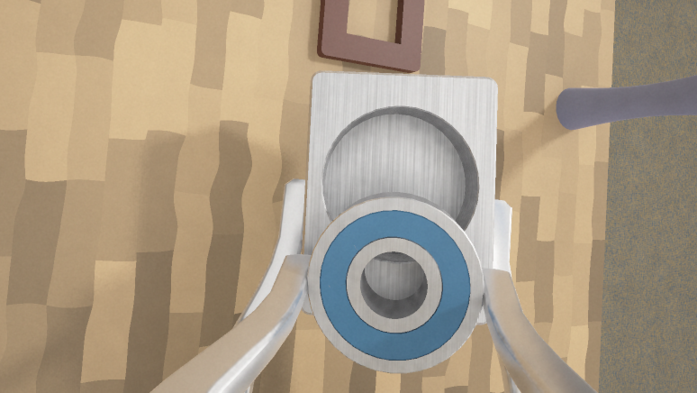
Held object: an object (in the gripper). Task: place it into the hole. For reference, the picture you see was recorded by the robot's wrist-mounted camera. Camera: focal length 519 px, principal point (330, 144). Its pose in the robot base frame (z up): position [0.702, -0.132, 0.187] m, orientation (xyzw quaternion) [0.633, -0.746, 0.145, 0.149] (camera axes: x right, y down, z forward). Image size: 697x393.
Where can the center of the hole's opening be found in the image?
(399, 184)
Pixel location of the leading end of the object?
(394, 270)
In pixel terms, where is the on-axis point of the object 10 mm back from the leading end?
(393, 279)
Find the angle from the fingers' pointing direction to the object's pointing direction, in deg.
19°
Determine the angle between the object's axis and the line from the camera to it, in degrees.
13°
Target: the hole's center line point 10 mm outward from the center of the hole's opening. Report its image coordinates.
(403, 184)
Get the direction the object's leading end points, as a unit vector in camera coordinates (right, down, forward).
[0.13, 0.02, 0.99]
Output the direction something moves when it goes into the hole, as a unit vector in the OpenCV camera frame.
[0.04, 0.06, 1.00]
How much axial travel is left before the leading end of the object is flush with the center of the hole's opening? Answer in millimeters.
Can't tell exactly from nearly end-on: roughly 0 to 13 mm. A side view would help.
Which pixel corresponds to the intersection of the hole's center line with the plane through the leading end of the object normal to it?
(400, 184)
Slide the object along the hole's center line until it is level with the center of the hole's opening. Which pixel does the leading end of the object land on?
(393, 268)
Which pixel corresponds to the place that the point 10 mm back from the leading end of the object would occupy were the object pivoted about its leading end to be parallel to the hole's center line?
(397, 277)
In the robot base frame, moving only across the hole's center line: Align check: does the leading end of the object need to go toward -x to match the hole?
no
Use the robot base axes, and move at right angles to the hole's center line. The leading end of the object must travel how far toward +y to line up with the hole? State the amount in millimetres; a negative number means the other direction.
-5.9
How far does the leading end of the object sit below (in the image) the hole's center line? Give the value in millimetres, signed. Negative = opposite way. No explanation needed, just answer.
23.0
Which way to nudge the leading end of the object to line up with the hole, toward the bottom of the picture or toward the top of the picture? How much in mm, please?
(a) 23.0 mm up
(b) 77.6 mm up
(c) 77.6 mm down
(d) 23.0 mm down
a
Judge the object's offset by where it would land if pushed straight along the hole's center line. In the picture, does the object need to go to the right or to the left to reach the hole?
It needs to go to the right.
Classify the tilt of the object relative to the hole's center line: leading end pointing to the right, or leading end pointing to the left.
right
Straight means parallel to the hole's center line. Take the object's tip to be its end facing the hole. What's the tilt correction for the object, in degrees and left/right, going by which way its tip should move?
5° left
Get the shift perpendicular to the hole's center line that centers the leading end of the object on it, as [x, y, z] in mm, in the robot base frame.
[22.3, -5.9, 0.1]
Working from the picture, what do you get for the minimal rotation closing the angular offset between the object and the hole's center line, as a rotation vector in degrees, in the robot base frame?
[6, 2, -1]
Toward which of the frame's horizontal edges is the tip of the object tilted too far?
Toward the top edge
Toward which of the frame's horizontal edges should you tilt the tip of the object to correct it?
Toward the bottom edge
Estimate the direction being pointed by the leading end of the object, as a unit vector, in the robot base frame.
[-0.07, -0.52, -0.85]
